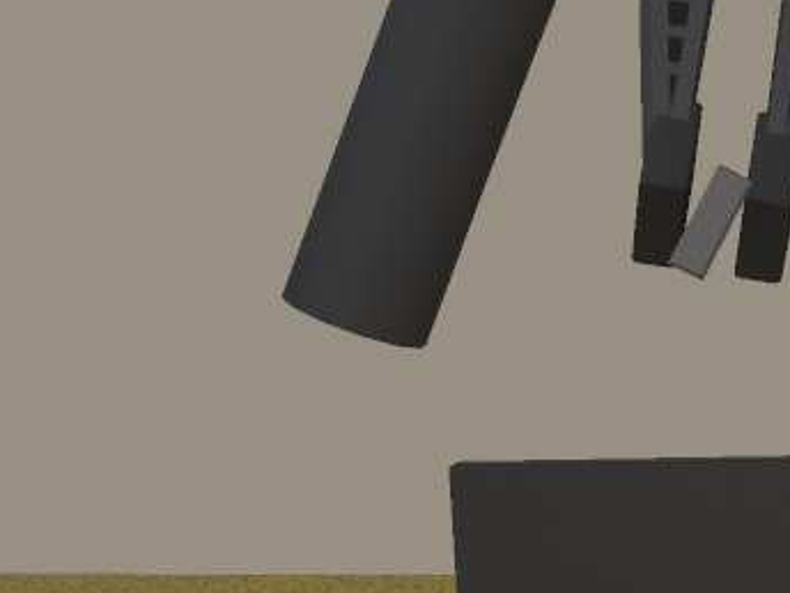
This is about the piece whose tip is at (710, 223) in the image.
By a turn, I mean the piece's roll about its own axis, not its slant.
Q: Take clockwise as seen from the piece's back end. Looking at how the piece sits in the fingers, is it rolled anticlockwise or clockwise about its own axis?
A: anticlockwise
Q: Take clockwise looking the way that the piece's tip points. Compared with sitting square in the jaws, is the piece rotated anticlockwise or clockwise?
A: anticlockwise
